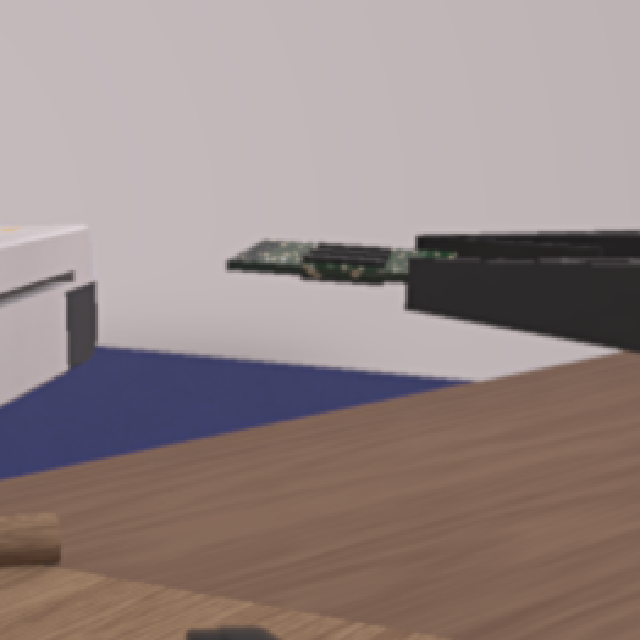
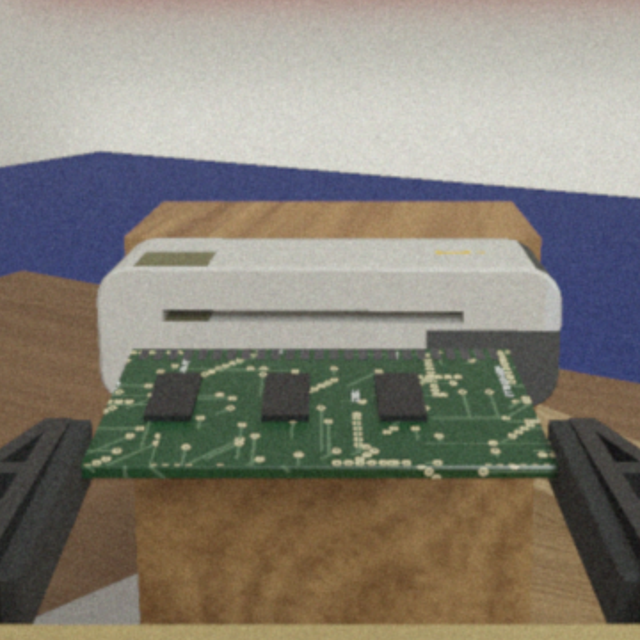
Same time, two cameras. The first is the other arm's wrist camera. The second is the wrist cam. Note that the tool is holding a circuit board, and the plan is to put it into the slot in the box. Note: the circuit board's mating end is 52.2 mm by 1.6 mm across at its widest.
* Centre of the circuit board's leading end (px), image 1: (246, 253)
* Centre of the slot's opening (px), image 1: (33, 289)
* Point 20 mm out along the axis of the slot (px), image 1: (153, 288)
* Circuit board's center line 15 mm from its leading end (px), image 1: (345, 260)
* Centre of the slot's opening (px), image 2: (312, 316)
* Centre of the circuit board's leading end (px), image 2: (320, 352)
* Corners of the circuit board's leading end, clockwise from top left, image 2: (137, 347), (502, 347), (501, 358), (138, 358)
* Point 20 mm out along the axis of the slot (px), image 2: (305, 354)
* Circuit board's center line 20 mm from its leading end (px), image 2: (320, 422)
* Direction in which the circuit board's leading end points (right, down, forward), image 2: [0.00, -0.25, 0.97]
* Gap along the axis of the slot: 34 mm
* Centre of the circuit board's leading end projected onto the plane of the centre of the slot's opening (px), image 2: (328, 287)
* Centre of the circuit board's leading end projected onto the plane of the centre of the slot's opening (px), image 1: (37, 256)
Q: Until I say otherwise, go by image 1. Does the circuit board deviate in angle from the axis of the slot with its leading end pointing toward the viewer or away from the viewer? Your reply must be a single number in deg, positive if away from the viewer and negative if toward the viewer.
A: -3
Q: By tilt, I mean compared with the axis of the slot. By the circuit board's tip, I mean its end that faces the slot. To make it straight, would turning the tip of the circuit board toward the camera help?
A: No
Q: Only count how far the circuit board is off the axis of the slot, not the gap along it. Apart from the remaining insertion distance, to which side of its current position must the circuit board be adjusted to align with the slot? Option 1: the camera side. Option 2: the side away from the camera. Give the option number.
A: 1
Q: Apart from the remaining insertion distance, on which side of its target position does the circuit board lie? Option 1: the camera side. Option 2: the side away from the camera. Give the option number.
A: 2
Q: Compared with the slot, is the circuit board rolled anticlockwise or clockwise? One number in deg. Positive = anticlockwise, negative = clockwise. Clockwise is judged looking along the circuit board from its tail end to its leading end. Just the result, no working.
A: -1
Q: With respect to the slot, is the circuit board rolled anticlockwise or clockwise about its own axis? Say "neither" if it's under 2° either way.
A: neither
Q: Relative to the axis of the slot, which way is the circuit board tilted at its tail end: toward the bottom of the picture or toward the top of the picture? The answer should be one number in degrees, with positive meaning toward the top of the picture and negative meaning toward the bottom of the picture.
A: -5
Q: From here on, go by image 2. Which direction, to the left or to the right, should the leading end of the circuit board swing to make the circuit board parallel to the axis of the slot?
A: Right
